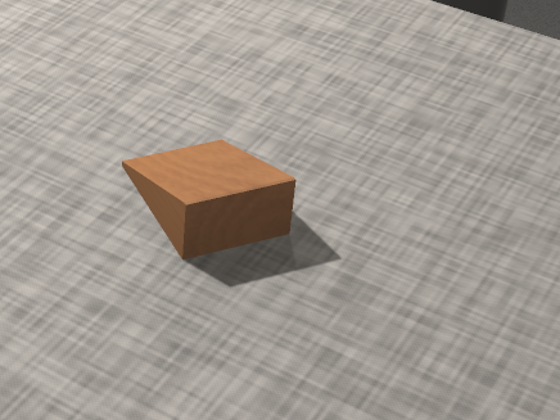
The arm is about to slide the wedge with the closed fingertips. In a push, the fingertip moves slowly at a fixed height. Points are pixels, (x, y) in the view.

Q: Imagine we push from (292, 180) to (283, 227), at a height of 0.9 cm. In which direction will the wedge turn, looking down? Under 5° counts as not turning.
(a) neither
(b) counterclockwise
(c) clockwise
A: c
